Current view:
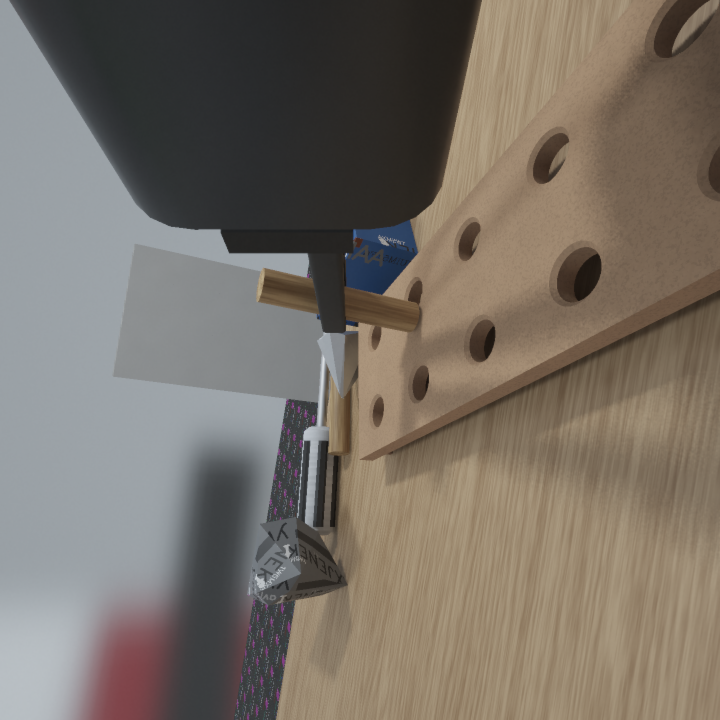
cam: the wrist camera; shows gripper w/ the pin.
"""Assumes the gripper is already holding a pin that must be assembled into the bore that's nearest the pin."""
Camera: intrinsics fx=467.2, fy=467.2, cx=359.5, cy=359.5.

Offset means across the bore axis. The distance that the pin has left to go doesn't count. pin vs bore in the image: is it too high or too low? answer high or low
low
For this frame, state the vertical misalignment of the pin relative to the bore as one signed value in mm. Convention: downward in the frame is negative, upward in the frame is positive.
-9 mm
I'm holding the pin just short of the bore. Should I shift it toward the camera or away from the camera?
I should shift it away from the camera.
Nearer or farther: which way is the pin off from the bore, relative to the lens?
Nearer
